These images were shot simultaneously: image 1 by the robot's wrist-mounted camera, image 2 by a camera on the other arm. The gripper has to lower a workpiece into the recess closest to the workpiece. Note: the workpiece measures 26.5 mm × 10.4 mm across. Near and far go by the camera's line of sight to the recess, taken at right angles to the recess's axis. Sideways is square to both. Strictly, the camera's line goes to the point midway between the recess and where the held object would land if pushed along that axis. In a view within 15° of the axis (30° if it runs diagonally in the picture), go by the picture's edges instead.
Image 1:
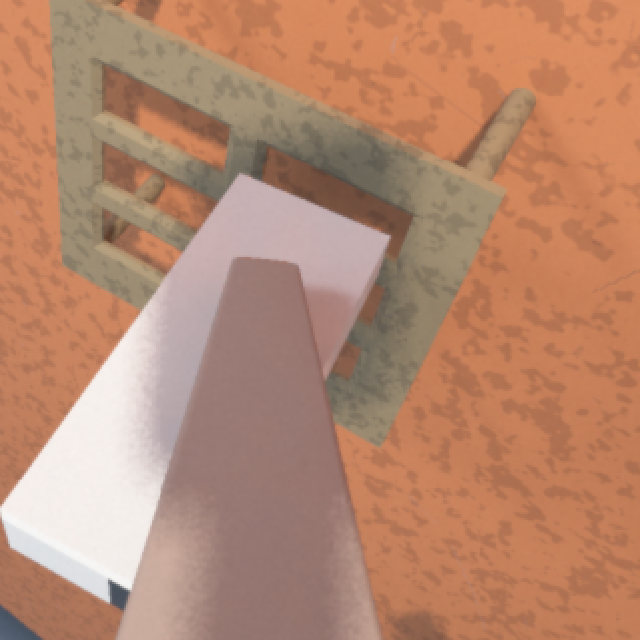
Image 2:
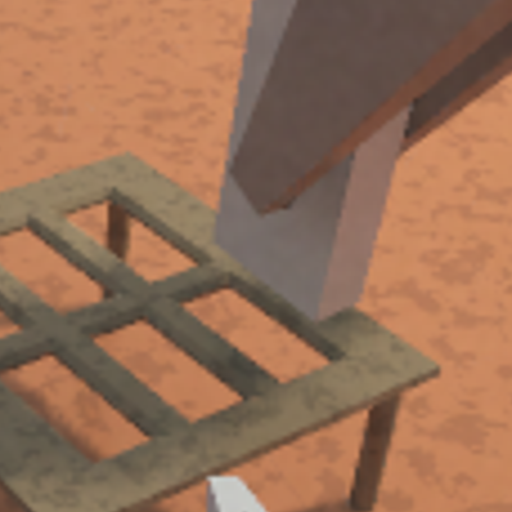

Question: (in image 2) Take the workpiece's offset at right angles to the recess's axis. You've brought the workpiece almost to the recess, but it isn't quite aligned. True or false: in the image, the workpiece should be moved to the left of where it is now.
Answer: True
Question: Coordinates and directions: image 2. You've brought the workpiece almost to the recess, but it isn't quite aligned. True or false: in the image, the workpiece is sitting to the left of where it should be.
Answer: False
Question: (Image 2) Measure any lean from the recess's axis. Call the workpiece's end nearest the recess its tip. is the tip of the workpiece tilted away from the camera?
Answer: yes
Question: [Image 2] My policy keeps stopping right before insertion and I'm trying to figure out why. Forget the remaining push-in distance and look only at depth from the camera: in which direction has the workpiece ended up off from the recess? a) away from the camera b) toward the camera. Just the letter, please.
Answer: a
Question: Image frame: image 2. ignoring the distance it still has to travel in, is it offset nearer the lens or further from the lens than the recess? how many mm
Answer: further from the lens, 3 mm
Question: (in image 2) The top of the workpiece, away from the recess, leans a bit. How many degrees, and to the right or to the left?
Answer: 1.8° to the right
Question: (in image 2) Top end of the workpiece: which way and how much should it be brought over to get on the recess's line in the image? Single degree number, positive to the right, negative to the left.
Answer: -1.8°
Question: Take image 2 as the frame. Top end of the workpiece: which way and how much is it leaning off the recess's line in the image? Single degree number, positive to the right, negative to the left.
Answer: 1.8°
